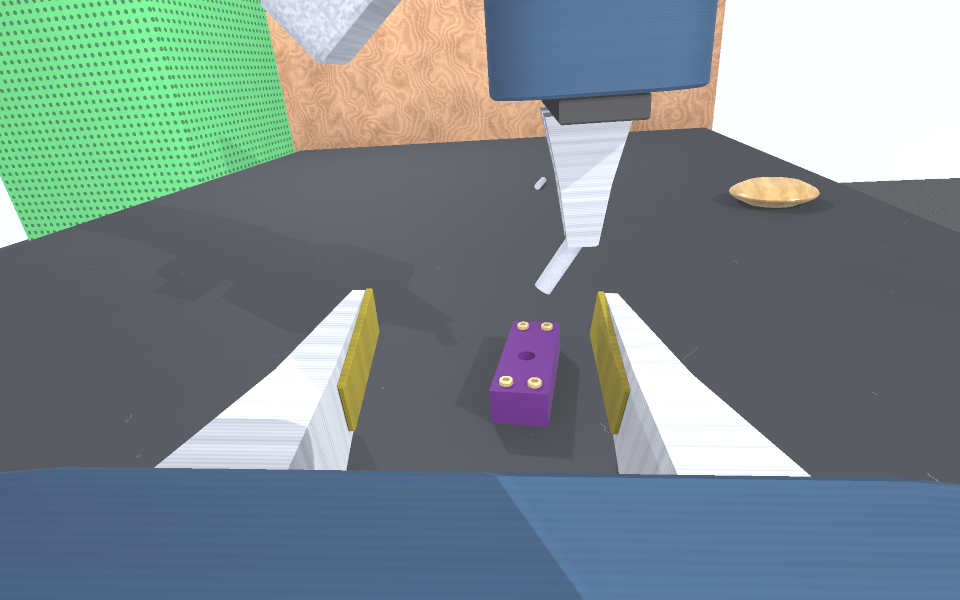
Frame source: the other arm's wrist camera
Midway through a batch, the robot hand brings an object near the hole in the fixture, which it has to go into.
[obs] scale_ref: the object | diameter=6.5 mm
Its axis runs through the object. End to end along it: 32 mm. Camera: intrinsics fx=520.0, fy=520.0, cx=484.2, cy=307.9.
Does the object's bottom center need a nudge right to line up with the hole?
no
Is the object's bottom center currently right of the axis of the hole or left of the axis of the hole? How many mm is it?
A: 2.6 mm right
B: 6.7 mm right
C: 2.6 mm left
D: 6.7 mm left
B
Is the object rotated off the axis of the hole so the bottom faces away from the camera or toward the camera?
toward
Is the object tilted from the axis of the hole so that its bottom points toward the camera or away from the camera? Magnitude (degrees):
toward, 3.9°
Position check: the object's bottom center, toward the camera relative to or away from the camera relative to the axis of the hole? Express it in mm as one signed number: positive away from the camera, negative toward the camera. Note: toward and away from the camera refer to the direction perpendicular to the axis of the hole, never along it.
2.6
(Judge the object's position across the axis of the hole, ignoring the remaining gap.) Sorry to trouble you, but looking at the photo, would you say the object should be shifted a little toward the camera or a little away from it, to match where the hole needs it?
toward
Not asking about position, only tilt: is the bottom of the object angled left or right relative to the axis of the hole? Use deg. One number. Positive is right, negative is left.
-34.4
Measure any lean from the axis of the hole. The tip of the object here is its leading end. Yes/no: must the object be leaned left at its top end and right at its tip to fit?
yes
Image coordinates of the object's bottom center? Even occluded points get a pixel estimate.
(542,288)
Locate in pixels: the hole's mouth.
(526,355)
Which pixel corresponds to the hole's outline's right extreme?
(535,355)
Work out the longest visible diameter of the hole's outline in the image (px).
18 px
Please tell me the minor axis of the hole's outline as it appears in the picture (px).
9 px
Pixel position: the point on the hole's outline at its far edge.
(526,351)
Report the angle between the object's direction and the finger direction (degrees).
34.6°
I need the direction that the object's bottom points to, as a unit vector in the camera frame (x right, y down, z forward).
[-0.51, 0.79, 0.34]
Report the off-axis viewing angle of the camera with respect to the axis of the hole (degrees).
60.1°
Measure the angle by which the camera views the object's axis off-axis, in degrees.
75.2°
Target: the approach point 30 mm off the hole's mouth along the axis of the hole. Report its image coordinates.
(523,282)
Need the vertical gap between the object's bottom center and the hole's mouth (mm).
26.2 mm
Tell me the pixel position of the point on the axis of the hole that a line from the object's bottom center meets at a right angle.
(523,292)
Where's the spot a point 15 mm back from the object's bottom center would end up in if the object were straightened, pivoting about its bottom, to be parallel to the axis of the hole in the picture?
(541,249)
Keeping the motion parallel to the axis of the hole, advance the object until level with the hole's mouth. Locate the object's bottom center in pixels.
(543,351)
